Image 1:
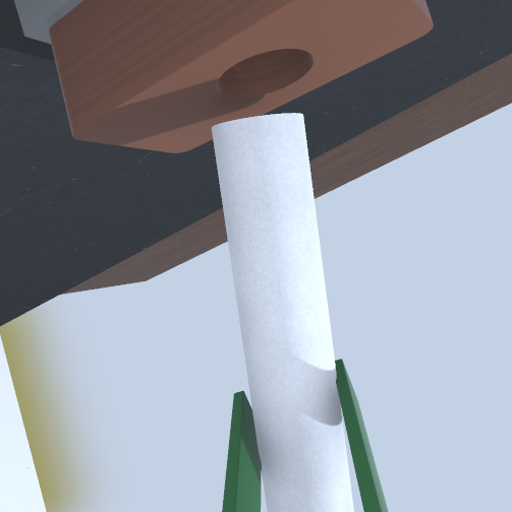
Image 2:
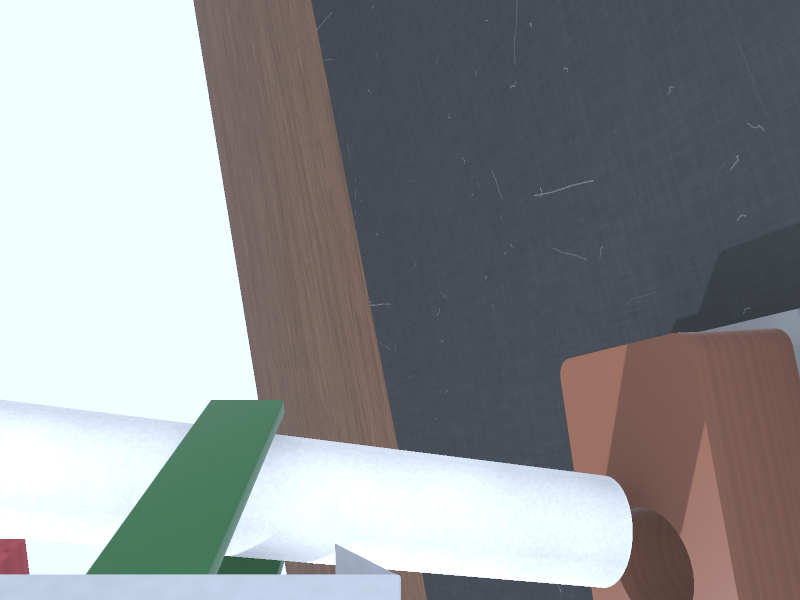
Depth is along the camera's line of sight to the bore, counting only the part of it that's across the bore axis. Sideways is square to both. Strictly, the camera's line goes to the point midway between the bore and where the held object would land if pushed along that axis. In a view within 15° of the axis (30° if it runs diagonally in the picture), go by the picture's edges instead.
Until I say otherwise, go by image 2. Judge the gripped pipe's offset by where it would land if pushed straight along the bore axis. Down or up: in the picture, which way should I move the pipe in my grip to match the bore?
down
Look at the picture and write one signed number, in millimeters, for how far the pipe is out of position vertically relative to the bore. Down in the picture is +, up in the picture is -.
-8.5 mm
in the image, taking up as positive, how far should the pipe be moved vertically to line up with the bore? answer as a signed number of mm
-8.5 mm
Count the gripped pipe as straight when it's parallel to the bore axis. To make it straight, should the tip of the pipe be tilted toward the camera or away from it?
The tip should be tilted 5° away from the camera.
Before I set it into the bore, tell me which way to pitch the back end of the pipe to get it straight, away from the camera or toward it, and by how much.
Toward the camera by 5°
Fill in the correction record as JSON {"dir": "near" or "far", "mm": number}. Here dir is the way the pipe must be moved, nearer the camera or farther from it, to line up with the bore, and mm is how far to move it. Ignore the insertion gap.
{"dir": "near", "mm": 2.8}
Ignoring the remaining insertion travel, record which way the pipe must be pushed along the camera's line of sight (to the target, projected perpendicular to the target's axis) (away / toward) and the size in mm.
Toward, 2.8 mm
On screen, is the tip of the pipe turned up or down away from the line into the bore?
down
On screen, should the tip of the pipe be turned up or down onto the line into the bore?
up
